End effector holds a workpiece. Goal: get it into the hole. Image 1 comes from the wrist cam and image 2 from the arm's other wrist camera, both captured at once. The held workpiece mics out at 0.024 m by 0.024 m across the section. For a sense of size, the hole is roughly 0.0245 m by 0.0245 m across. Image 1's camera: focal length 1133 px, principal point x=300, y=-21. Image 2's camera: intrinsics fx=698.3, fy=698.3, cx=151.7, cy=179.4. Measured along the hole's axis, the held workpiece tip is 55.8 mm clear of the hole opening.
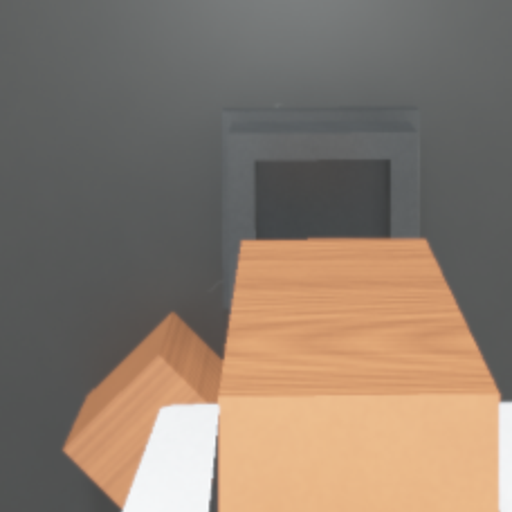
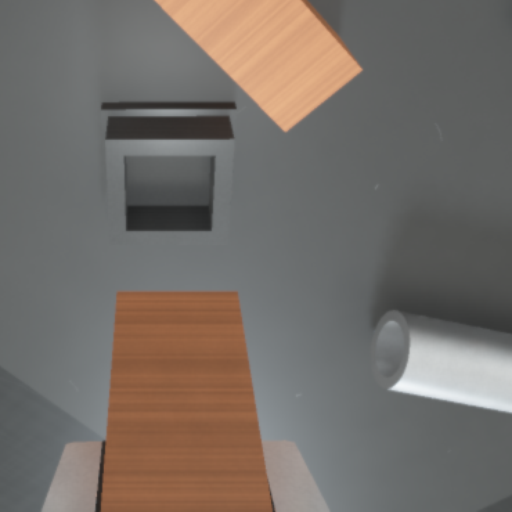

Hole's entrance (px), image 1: x=323, y=227
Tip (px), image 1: x=333, y=330
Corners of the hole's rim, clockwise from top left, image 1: x=254, y=160, x=390, y=159, x=391, y=294, x=255, y=295
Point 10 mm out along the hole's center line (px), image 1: x=324, y=241
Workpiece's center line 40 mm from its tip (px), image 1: x=351, y=470
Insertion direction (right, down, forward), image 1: [-0.01, -0.02, 1.00]
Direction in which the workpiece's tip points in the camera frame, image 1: [-0.01, -0.03, 1.00]
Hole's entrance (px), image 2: x=169, y=194
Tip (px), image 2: x=176, y=336
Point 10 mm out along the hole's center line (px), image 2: x=170, y=214
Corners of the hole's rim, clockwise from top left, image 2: x=123, y=155, x=215, y=155, x=211, y=231, x=125, y=231
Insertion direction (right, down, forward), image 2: [0.00, -0.51, 0.86]
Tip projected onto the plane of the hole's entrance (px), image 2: x=169, y=194
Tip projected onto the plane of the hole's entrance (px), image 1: x=322, y=227
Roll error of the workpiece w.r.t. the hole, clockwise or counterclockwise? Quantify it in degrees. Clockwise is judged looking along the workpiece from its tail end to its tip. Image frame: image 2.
0.0 degrees
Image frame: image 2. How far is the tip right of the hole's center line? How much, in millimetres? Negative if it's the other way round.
+0.1
